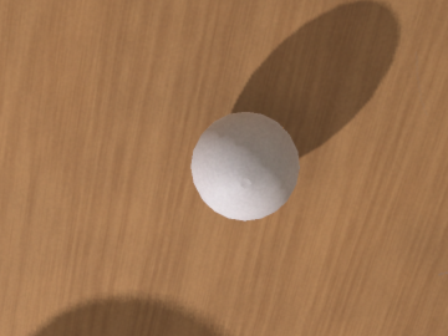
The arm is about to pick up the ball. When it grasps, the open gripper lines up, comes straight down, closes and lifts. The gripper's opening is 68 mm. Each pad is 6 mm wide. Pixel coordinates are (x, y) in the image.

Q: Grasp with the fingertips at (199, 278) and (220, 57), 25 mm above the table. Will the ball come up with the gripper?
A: No
